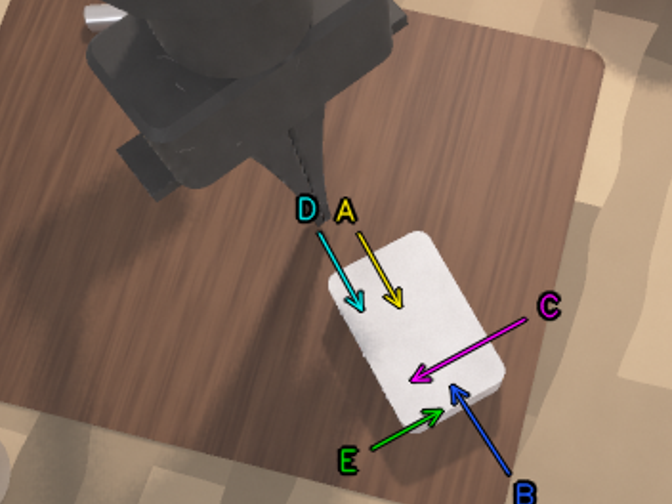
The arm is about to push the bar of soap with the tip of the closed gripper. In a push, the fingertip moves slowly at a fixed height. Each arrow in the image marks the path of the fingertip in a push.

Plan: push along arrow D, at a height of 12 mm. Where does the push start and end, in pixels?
From [319, 233] to [361, 309]

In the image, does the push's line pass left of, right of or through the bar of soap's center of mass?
Left of it

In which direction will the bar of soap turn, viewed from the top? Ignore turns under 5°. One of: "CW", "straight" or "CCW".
CCW
